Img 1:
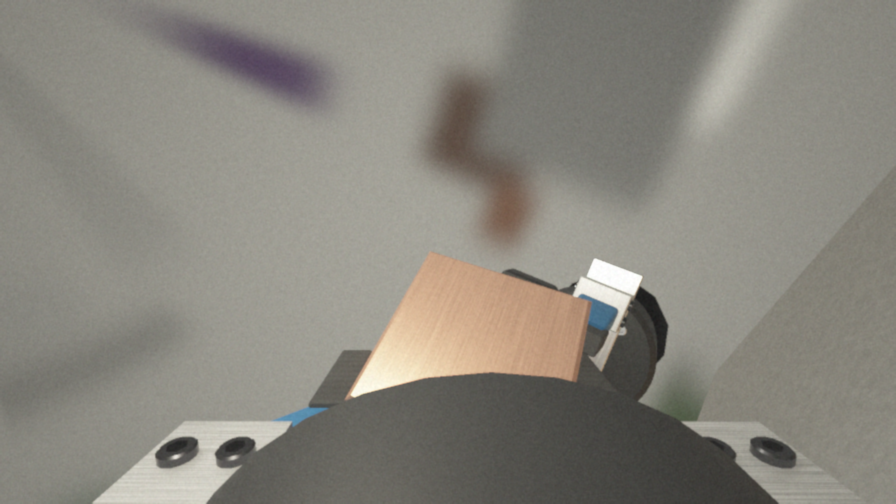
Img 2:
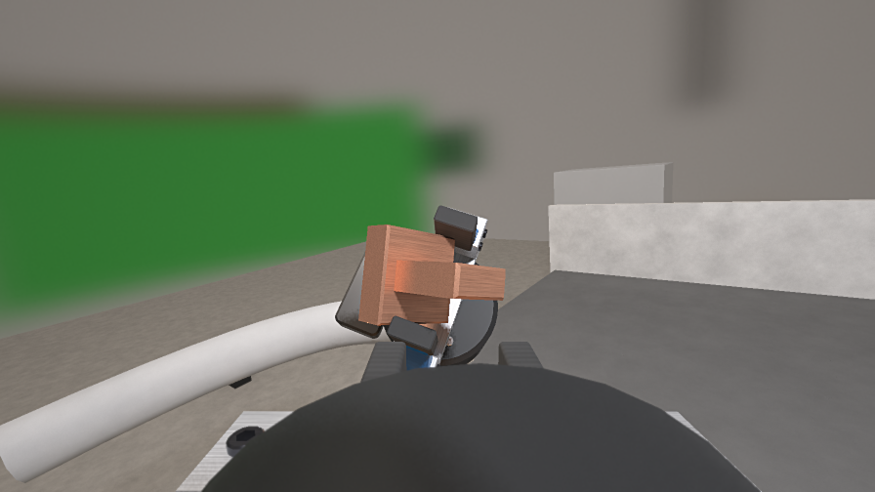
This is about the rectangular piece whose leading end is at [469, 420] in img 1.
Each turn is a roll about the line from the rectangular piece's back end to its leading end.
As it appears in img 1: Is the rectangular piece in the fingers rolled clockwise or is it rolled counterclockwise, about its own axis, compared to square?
Clockwise
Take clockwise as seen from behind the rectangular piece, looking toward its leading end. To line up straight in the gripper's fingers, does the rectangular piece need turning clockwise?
No
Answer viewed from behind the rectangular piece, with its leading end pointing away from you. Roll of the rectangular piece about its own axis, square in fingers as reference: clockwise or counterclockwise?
Clockwise
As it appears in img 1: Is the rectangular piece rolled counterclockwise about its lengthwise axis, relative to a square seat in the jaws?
No
